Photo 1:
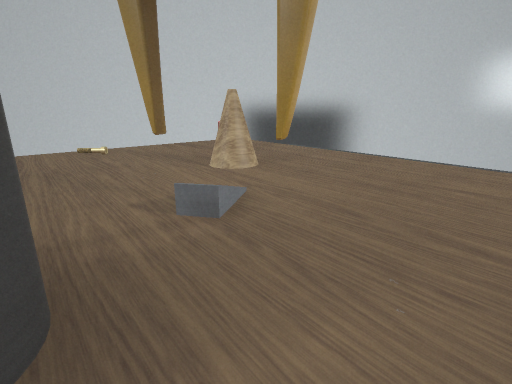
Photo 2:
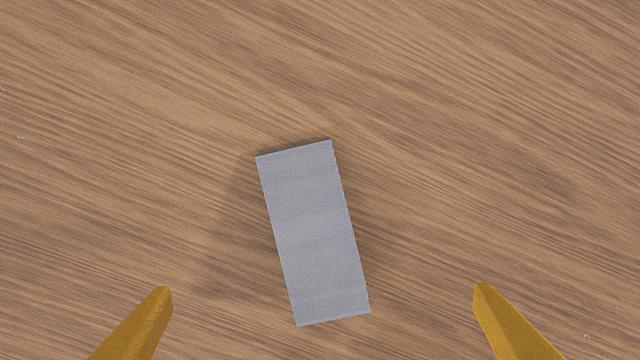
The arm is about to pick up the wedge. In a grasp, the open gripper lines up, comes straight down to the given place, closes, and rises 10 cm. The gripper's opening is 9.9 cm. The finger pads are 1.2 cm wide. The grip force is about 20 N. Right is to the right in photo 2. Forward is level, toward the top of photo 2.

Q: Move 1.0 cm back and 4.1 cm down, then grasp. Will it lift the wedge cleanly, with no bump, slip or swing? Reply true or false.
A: true

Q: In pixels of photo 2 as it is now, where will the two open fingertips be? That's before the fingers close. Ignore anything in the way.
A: [202, 259] and [439, 256]
